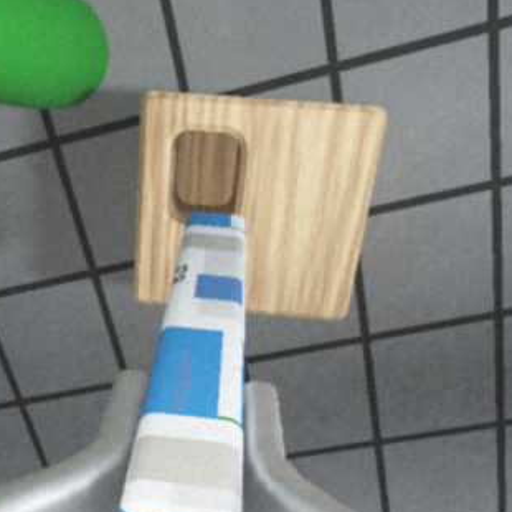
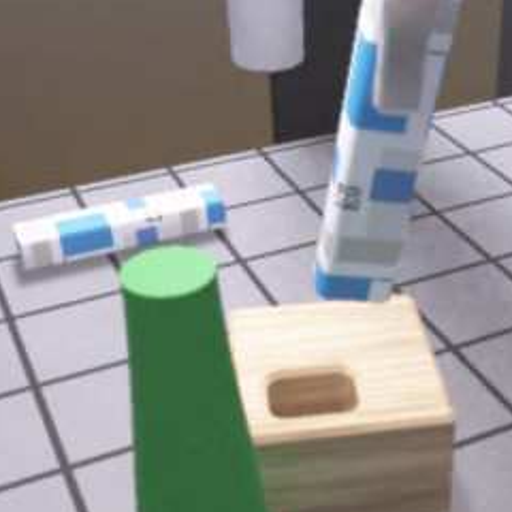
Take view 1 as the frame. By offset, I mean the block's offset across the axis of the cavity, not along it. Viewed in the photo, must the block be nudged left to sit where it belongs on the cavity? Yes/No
Yes

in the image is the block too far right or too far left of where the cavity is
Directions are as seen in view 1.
too far right

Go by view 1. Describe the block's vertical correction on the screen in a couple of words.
Move it up

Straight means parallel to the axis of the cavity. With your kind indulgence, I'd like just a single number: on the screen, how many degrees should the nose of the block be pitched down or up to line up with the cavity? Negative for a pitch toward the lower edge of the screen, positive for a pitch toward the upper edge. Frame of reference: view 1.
-11°

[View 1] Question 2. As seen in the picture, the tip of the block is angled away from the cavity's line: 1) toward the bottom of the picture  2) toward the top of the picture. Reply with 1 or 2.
2

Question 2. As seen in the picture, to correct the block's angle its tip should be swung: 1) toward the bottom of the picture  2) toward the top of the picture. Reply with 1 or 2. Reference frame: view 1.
1

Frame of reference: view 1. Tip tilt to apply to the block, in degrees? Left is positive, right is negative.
+2°

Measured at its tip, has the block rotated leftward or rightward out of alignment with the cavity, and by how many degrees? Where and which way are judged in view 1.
Rightward, 2°
